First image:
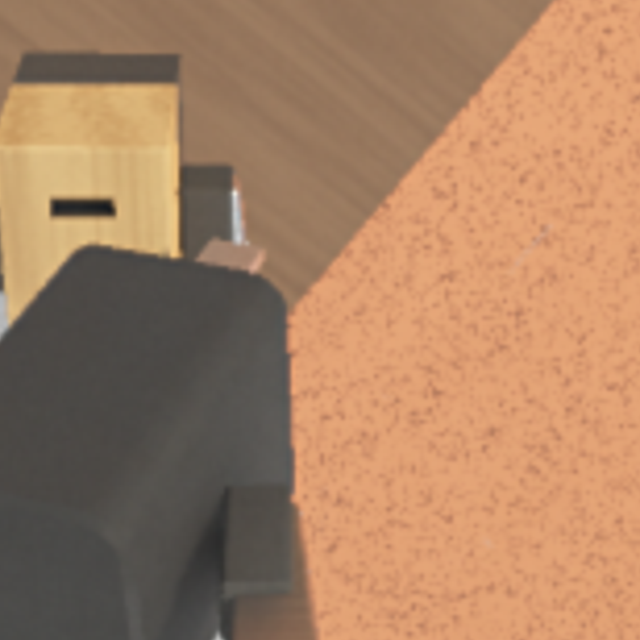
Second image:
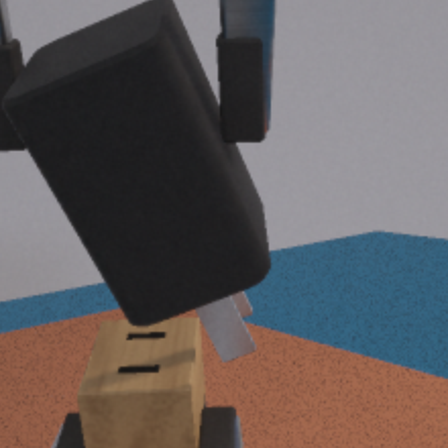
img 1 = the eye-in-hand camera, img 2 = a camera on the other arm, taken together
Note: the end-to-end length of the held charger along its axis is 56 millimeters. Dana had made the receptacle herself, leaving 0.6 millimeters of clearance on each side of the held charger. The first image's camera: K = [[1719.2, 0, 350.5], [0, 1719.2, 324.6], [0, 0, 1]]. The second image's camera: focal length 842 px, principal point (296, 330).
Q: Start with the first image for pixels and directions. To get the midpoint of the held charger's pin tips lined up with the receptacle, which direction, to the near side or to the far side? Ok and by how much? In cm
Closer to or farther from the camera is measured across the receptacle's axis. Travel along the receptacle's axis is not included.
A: 0.0 cm
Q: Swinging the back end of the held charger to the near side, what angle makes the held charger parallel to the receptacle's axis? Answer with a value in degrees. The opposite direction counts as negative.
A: 8
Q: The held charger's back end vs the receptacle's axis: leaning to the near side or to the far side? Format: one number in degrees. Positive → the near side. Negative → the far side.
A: -8
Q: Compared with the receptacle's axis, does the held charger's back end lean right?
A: No
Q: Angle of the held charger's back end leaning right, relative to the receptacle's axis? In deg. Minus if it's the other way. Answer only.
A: -19
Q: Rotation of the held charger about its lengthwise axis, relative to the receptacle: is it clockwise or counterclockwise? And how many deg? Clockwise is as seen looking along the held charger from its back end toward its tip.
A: Counterclockwise, 2°
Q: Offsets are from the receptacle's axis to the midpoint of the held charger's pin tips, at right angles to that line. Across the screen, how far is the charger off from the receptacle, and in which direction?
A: 18 mm to the right
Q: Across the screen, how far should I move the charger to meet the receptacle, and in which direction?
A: 18 mm to the left
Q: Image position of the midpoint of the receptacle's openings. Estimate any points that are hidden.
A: (85, 255)
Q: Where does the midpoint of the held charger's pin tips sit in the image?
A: (242, 293)
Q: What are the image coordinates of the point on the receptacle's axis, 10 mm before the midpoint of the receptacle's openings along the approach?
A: (76, 299)
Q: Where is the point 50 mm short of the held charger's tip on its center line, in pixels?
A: (46, 582)
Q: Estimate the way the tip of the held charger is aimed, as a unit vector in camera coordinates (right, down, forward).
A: [0.32, -0.55, 0.77]
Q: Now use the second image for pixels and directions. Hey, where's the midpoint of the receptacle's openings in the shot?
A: (142, 351)
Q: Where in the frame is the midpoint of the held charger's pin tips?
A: (239, 336)
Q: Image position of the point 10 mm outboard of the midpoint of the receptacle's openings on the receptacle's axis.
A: (137, 304)
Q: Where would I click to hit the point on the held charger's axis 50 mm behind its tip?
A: (111, 83)
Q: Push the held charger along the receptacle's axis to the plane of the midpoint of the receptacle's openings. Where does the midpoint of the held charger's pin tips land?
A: (240, 355)
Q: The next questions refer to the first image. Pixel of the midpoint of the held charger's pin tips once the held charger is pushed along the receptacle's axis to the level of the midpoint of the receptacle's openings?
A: (243, 276)
